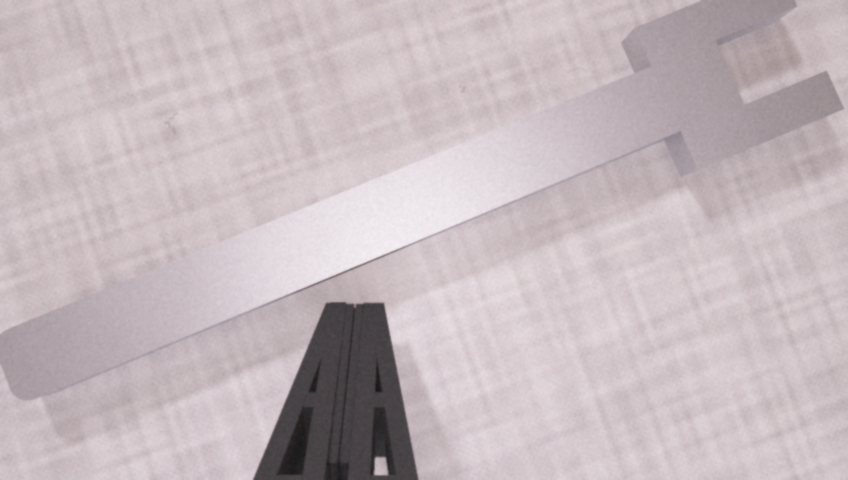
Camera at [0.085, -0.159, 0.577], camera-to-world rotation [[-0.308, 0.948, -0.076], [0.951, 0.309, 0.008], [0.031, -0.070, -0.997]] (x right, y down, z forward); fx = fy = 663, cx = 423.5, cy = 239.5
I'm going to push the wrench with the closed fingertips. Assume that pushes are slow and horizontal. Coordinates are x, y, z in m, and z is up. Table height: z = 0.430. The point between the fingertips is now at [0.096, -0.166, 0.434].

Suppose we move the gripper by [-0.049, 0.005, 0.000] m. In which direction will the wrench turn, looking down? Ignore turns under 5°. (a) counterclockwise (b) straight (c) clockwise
c

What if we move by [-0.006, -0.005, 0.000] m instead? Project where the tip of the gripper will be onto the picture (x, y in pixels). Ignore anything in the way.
[342, 288]
